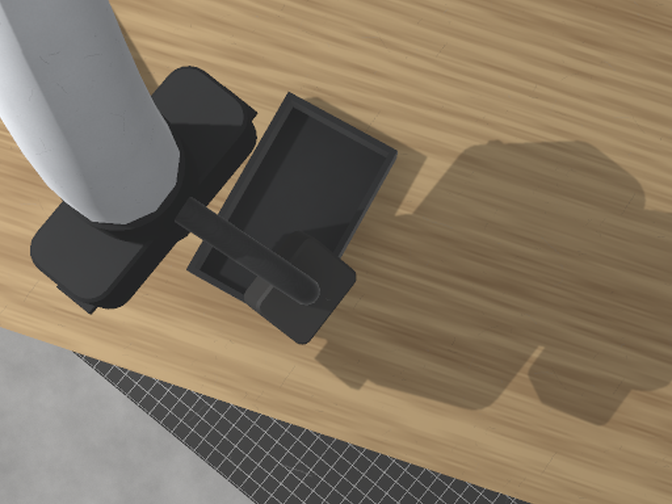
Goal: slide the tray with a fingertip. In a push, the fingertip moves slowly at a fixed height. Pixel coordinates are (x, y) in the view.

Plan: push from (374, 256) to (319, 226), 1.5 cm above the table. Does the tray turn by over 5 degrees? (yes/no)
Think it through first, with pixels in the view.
In the view, it goes mostly left.
The center of mass is at (294, 213).
The push's line passes through the center of mass.
Pushing left, through the center of mass, slides it with almost no turn.
Answer: no
